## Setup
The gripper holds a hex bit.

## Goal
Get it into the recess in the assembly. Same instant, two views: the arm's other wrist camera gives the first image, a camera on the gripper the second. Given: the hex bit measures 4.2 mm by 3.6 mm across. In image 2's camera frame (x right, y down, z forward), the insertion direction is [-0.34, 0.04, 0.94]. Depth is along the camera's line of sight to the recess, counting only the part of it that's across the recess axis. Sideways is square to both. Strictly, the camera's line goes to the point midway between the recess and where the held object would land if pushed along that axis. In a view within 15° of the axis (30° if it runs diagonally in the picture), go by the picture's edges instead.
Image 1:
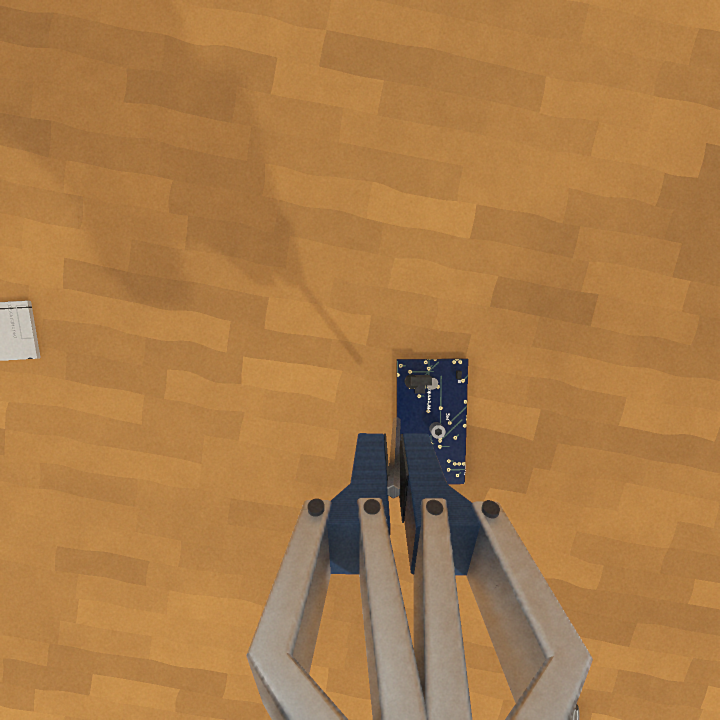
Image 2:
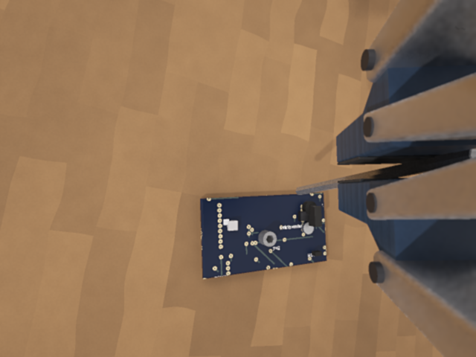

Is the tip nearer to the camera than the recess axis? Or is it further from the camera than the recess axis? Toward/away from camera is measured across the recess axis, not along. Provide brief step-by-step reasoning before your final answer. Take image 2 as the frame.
Image 2: tip at (298, 191), recess at (269, 239)
Image 1: tip at (396, 420), recess at (438, 432)
Let g be the gap along the axis, d the offset away from image 2's camera, and s the offset downward in image 2
s ≈ -25.6 mm
In image 2 it looks 6.3 mm out along the axis: 0.47 g + 0.87 d + 0.16 s = 6.3
In image 1 it looks -15.4 mm out along the axis: 0.38 g - 0.65 d + 0.65 s = -15.4
Solving: g = 12.3 mm, d = 5.3 mm
So: Further
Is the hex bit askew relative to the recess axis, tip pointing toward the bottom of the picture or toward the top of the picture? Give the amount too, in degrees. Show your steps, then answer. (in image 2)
Tip at (298, 191)
50 mm back along its center line: (385, 173)
If it were straight, that would be at (384, 190)
The difference has a component of 17.4 px toward the top of the picture
At about 3.09 px/mm, that's 17.4 / 3.09 = 5.6 mm
Its back end leans asin(5.6 / 50) = 6° that way, so its tip points toward the bottom of the picture
So: 6° down
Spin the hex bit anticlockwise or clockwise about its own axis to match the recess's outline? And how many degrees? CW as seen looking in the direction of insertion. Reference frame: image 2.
Unclear from this view: probably between 4° clockwise and 27° anticlockwise. A closer look or another angle would help.
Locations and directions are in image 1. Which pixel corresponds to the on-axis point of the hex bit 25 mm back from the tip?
(395, 436)
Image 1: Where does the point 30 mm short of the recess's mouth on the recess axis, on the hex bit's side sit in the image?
(452, 453)
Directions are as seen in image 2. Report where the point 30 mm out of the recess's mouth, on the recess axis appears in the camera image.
(302, 250)
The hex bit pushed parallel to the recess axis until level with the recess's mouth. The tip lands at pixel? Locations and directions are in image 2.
(285, 191)
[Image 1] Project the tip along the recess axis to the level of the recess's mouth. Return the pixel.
(394, 413)
